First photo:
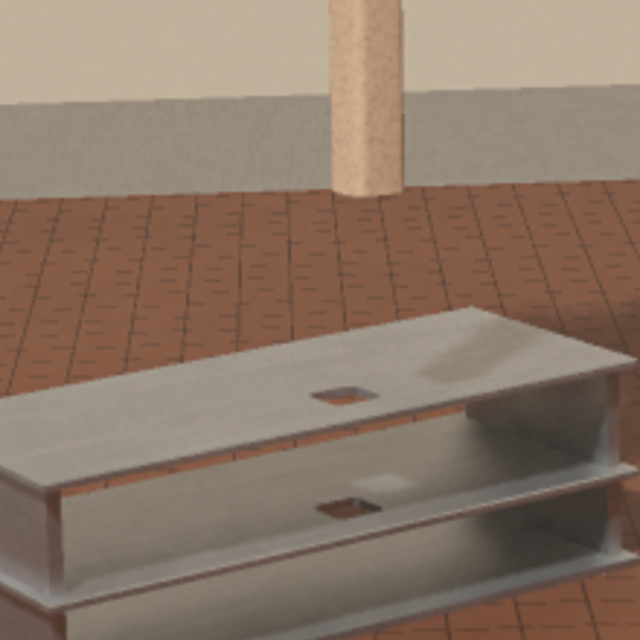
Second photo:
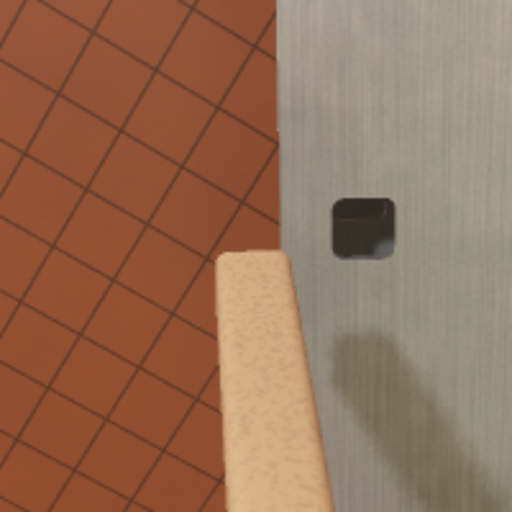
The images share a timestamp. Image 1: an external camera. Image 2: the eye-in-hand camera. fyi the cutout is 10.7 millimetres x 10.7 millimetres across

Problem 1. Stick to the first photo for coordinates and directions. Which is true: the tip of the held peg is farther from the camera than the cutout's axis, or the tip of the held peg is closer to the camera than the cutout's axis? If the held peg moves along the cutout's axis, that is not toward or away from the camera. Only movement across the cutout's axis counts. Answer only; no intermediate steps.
Closer
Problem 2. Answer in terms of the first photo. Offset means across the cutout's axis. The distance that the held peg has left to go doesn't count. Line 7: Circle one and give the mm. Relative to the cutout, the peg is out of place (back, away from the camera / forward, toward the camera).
Forward, toward the camera, 17.8 mm
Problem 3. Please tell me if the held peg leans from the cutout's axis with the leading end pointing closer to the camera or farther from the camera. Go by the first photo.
Closer
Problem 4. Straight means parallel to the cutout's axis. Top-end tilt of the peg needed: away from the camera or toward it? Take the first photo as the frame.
The top end needs tilting 4° toward the camera.
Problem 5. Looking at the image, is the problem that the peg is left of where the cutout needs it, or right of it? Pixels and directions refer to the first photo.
It's right of it.
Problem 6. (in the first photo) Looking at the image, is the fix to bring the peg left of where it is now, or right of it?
The fix is to bring it left.
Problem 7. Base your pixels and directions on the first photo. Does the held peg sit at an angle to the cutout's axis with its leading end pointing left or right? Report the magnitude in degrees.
Left, 1°
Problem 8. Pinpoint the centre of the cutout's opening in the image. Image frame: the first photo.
(344,395)
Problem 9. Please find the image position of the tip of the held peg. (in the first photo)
(368,194)
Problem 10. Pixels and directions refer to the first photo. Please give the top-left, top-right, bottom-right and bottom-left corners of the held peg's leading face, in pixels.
(331,193), (376,188), (405,194), (360,199)
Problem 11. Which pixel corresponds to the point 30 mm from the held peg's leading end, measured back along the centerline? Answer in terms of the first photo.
(365,26)
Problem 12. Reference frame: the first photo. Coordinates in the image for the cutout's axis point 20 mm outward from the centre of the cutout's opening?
(341,291)
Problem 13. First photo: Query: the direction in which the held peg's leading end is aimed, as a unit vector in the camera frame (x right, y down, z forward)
[0.02, 0.99, 0.11]
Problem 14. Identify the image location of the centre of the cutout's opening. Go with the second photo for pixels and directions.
(363,228)
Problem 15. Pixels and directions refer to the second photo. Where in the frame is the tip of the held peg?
(253,285)
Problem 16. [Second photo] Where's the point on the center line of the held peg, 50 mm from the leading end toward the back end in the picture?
(273,462)
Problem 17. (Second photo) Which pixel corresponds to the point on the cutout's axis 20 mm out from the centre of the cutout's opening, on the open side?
(371,268)
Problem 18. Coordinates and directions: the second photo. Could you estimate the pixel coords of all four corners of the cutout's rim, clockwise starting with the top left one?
(331,198), (396,197), (395,259), (331,260)
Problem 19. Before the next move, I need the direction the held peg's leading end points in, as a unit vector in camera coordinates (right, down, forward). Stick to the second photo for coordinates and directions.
[-0.07, -0.40, 0.91]
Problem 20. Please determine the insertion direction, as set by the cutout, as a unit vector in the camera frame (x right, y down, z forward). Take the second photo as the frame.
[-0.01, -0.36, 0.93]
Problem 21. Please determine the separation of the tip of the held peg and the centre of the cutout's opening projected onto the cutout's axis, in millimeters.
42.0 mm
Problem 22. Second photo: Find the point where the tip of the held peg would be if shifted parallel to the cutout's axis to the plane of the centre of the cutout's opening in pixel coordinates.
(256,199)
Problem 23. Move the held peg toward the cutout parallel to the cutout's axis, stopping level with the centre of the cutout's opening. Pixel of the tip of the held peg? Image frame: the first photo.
(374,421)
